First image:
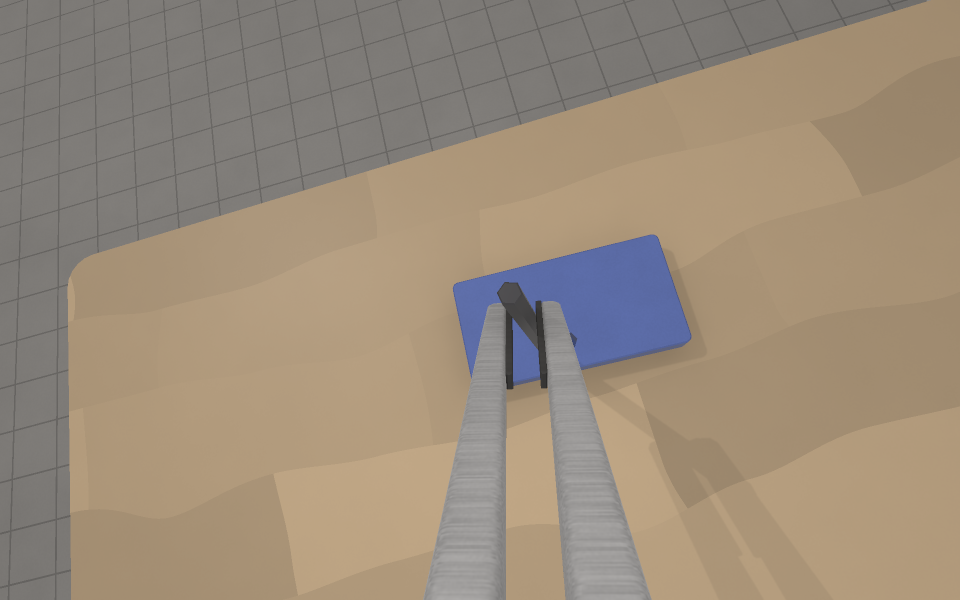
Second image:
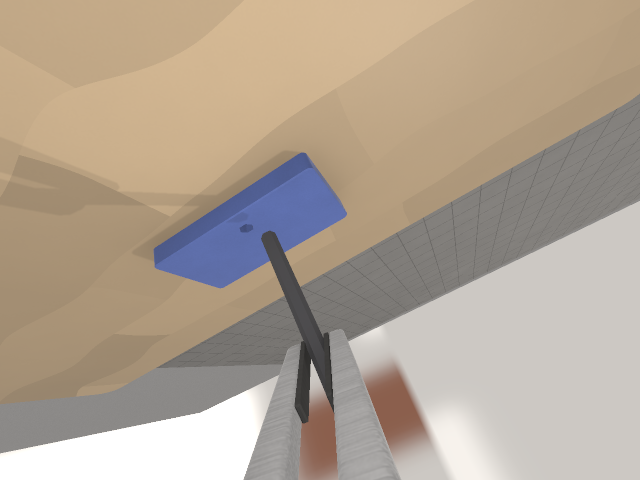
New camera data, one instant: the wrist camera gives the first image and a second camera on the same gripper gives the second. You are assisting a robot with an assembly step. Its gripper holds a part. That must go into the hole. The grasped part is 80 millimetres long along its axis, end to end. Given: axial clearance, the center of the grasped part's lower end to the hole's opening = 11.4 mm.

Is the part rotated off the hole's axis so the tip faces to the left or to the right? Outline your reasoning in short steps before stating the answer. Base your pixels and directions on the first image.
Tip at [544, 345]
50 mm back along its center line: [526, 318]
If it were straight, that would be at [541, 315]
The difference has a component of 14.8 px to the left
At about 3.21 px/mm, that's 14.8 / 3.21 = 4.6 mm
Its back end leans asin(4.6 / 50) = 5° that way, so its tip points to the right
=> Right

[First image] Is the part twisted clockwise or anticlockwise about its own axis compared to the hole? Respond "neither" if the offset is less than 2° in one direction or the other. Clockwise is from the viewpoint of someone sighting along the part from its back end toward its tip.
Clockwise

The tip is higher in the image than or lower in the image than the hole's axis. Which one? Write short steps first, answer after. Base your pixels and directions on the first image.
Tip at [544, 345], hole at [568, 340]
Gap along the axis ≈ 11.4 mm
Pushed straight in, it lands at [545, 350]
Its miss has a component of 9.1 px toward the bottom of the picture
Scale that way ≈ 2.34 px/mm
Offset = 9.1 / 2.34 = 3.9 mm
=> Lower
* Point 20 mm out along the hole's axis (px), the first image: [569, 330]
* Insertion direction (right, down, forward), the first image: [0.14, 0.27, 0.95]
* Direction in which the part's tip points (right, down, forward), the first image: [0.23, 0.25, 0.94]
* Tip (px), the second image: [267, 235]
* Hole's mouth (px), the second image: [246, 228]
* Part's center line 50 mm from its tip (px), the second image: [311, 335]
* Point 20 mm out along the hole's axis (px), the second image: [255, 262]
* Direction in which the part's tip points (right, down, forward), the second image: [-0.42, -0.75, 0.51]
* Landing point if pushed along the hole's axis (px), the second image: [261, 216]

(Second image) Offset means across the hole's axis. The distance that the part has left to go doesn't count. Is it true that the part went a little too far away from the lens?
No

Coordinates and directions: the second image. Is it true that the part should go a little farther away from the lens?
Yes
